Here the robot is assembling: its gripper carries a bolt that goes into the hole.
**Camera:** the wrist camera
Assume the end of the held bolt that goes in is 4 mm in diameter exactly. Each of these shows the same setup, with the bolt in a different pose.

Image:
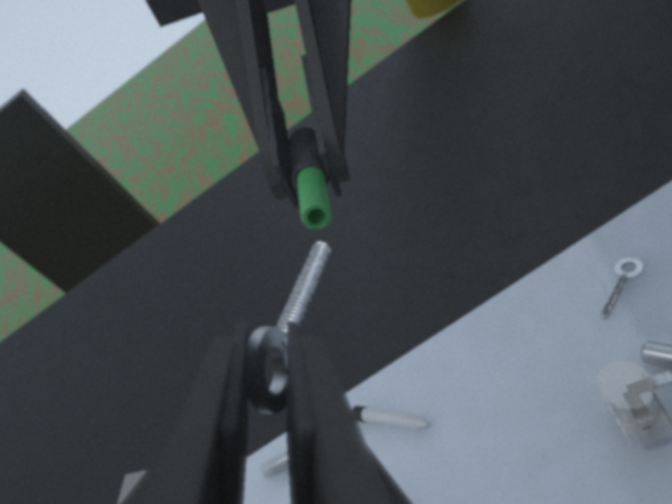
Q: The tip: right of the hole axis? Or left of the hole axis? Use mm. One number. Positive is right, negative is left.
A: 0

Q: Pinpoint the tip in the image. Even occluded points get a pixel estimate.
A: (322,248)

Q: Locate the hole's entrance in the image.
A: (316,217)

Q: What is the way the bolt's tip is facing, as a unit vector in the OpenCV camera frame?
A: [0.31, -0.56, 0.77]

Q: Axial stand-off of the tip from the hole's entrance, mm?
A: 17 mm

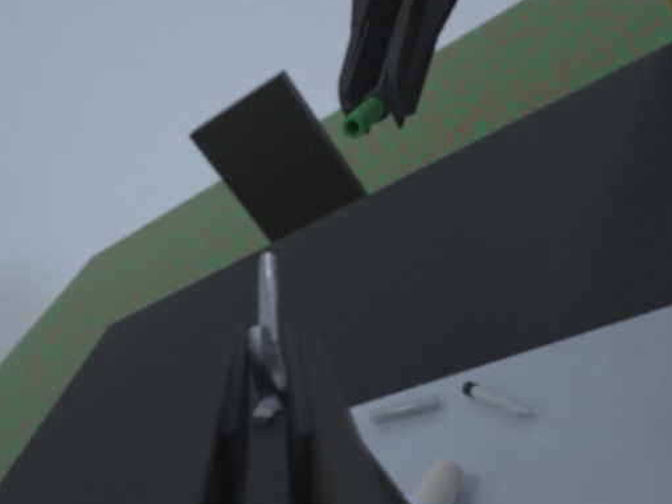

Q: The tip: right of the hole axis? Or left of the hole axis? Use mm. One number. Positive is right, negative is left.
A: 4

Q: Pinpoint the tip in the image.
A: (268,259)

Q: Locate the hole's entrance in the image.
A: (352,127)

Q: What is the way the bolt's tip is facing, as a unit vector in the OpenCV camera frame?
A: [-0.01, -0.48, 0.88]

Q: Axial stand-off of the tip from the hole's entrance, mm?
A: 68 mm

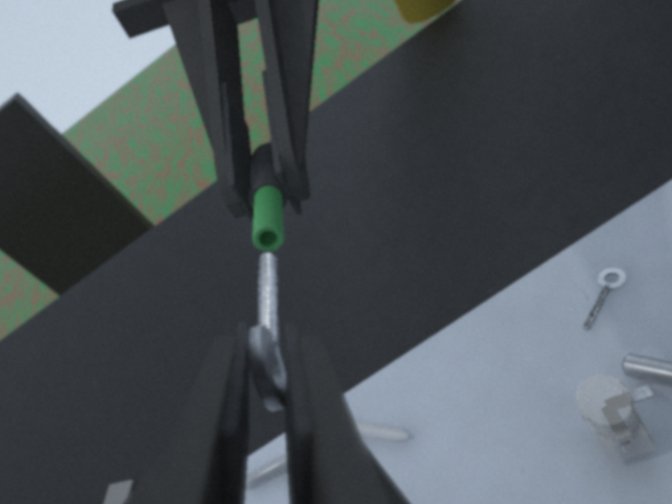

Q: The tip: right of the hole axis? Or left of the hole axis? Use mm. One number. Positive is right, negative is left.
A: 0

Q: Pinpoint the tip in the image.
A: (268,259)

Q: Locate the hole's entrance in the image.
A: (268,238)

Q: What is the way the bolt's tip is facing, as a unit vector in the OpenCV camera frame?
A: [-0.01, -0.48, 0.88]

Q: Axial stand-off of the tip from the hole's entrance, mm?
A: 9 mm

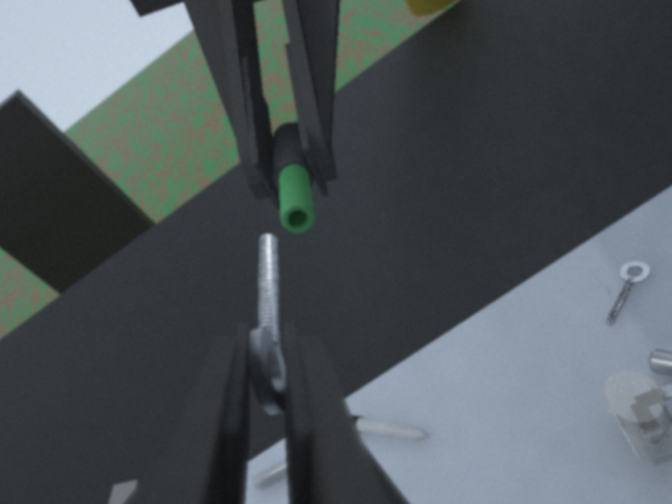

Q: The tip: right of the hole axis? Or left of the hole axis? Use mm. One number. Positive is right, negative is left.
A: -6

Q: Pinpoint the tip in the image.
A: (268,240)

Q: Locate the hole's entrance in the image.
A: (297,219)

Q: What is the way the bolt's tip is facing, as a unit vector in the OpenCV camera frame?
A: [0.00, -0.61, 0.79]

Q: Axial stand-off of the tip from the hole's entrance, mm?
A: 3 mm

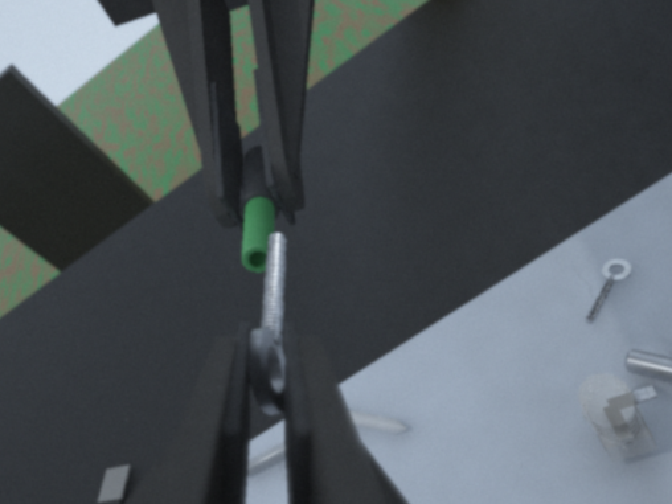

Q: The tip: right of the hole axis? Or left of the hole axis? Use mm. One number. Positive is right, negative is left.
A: 4

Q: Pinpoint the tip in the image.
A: (277,239)

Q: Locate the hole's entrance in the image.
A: (258,259)

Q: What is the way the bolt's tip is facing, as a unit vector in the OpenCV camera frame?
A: [0.05, -0.62, 0.78]

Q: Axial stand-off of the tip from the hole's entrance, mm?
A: 0 mm

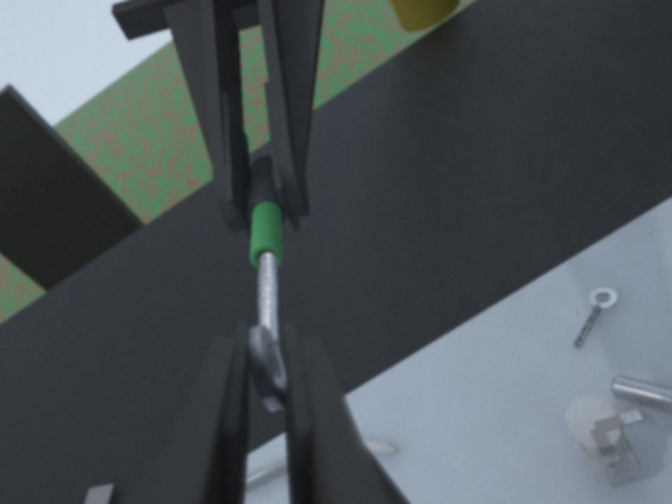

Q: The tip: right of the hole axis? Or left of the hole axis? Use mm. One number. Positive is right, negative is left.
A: 0

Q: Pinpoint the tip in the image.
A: (268,259)

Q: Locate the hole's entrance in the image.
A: (266,258)

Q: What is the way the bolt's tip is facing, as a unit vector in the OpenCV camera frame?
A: [-0.01, -0.48, 0.88]

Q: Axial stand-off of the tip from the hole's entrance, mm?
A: 4 mm

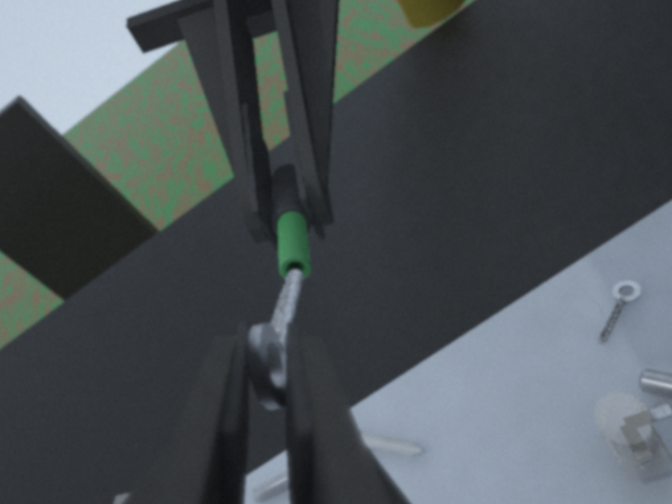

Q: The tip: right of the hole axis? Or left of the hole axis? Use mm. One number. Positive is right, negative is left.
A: 0

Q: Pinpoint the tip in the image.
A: (295,277)

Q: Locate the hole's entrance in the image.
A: (295,269)

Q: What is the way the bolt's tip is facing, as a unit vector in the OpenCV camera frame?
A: [0.16, -0.36, 0.92]

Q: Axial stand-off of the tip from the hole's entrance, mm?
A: 3 mm

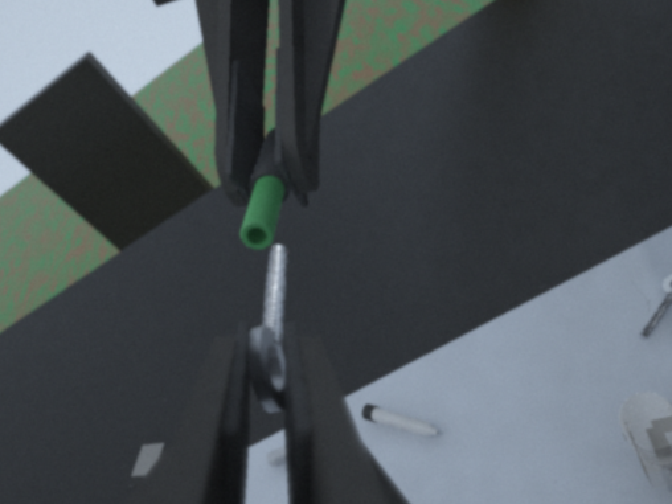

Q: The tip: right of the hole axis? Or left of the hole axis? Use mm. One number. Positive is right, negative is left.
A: 5

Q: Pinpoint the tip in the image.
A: (278,251)

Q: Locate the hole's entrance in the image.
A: (256,236)

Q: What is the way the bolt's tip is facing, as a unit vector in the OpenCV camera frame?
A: [0.06, -0.54, 0.84]

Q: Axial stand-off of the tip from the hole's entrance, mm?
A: 1 mm
